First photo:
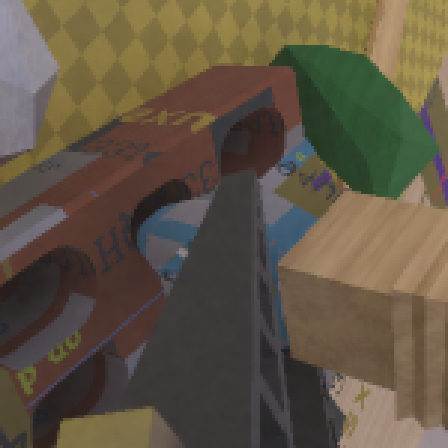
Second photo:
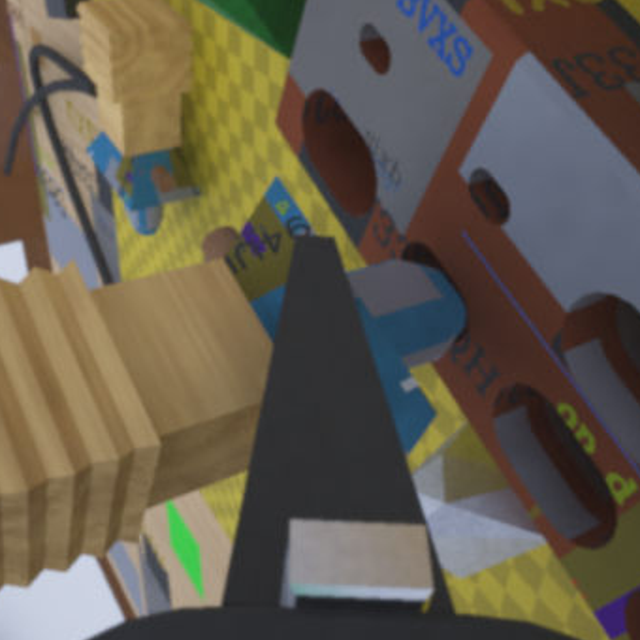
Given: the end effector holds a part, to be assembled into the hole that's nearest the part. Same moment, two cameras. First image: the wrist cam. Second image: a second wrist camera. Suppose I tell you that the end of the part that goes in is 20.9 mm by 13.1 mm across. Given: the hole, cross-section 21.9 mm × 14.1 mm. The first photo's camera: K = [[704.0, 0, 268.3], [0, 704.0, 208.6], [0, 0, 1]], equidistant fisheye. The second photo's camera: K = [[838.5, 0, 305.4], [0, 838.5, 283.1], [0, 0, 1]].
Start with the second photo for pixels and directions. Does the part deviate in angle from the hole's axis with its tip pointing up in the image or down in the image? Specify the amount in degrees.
down, 1 degree

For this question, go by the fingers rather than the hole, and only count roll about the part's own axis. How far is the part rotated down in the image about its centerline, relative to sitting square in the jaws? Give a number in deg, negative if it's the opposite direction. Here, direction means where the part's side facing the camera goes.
+12

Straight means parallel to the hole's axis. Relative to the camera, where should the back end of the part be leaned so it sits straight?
Away from the camera

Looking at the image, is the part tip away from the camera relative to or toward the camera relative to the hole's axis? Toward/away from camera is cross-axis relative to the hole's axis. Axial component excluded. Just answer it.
toward

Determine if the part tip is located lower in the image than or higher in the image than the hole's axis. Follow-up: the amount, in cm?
lower, 0.2 cm

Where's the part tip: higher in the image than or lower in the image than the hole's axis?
lower

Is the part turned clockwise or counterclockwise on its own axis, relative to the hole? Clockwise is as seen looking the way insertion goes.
counterclockwise
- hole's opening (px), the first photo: (163,216)
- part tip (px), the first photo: (157,230)
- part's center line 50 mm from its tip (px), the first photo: (353,282)
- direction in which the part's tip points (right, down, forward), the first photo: [-0.83, -0.18, 0.52]
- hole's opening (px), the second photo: (432,292)
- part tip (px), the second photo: (443,300)
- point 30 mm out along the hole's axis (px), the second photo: (298,336)
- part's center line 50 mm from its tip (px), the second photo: (203,374)
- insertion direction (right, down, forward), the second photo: [0.86, -0.26, 0.44]
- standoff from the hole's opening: 0.0 cm
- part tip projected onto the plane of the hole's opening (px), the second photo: (444,299)
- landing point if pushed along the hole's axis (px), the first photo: (156,229)
